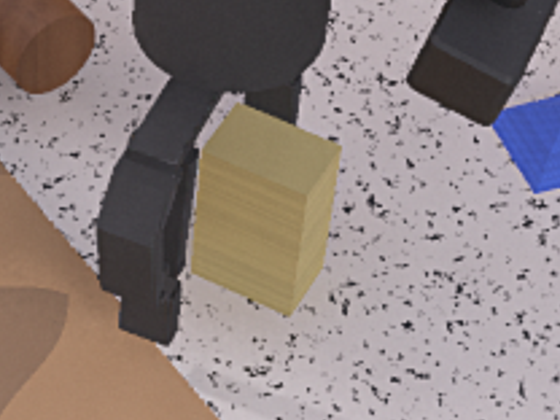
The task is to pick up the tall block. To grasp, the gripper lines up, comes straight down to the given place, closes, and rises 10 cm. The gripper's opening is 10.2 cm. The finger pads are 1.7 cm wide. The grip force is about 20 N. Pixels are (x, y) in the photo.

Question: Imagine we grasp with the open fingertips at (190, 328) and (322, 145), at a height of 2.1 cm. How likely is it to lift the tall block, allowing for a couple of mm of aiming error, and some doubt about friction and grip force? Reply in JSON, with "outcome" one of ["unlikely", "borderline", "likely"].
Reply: {"outcome": "likely"}
